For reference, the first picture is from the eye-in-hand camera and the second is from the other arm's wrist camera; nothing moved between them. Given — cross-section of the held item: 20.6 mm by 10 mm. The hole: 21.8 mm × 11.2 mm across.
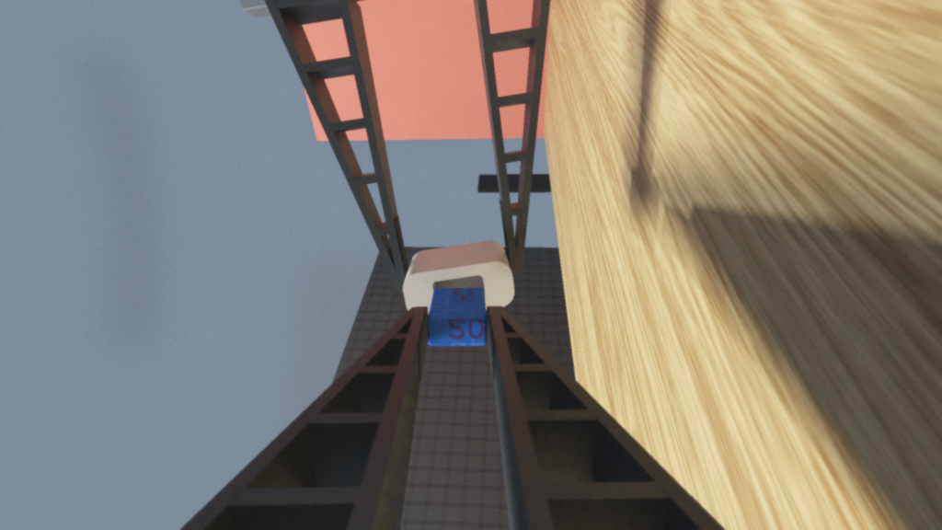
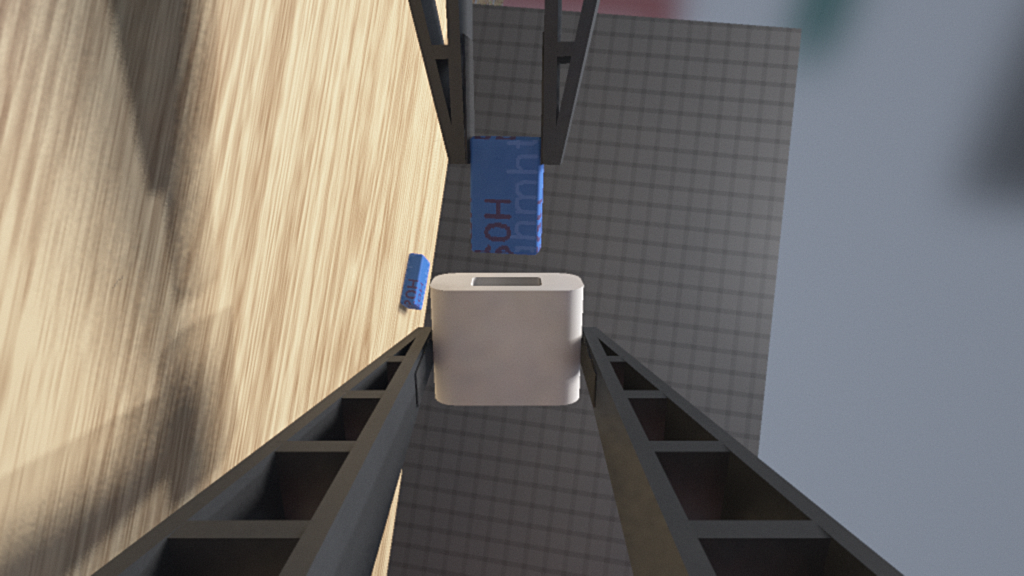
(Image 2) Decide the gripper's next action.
Twist the held item 8 deg counterclockwise, as seen from its tail end. Then slide it straight in.
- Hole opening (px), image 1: (459, 290)
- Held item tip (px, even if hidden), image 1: (459, 298)
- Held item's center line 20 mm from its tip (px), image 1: (457, 317)
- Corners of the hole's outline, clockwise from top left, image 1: (431, 282), (482, 274), (486, 299), (436, 306)
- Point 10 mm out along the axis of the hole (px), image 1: (458, 298)
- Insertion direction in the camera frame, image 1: [-0.02, -0.30, 0.95]
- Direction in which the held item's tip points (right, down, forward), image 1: [0.00, -0.30, 0.95]
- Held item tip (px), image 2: (506, 250)
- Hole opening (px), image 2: (506, 281)
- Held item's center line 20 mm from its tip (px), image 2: (507, 184)
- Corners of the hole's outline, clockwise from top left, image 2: (473, 276), (540, 276), (542, 286), (470, 286)
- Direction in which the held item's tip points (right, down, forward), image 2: [-0.02, 0.96, 0.29]
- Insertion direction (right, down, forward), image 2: [0.00, 0.96, 0.29]
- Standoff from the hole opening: 10 mm
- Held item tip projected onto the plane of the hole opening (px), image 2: (506, 281)
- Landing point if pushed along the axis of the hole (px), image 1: (459, 290)
